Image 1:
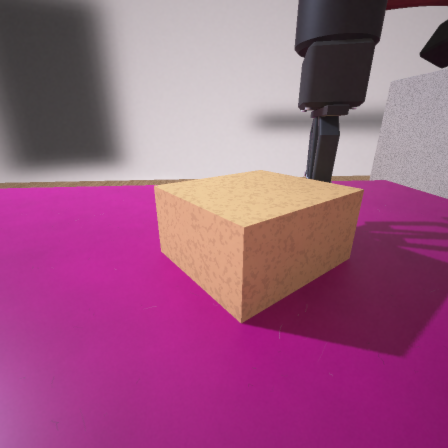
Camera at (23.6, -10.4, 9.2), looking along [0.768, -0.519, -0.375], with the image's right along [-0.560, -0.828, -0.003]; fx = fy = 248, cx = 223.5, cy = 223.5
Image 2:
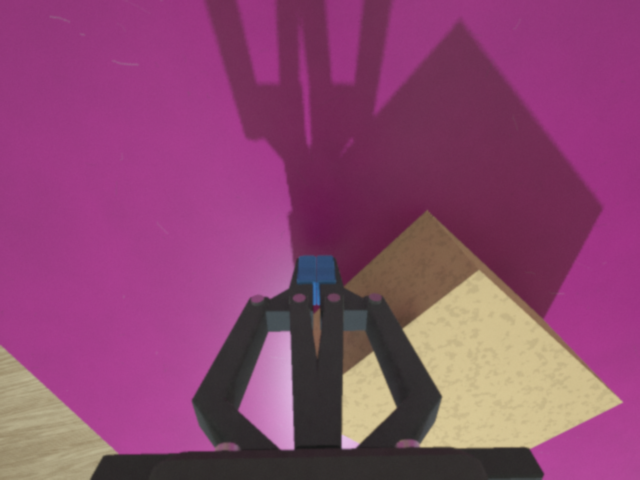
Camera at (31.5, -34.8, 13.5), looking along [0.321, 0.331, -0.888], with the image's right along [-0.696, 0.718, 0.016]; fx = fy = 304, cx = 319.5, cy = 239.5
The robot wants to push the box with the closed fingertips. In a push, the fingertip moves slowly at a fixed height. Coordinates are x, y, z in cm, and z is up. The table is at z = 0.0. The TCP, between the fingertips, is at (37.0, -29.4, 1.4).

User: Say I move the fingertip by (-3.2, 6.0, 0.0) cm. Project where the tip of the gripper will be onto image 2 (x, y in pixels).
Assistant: (446, 296)

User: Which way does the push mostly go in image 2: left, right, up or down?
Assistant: right

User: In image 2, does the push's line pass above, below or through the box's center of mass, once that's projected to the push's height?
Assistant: Above it

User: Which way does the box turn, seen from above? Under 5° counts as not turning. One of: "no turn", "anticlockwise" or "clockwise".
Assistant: clockwise
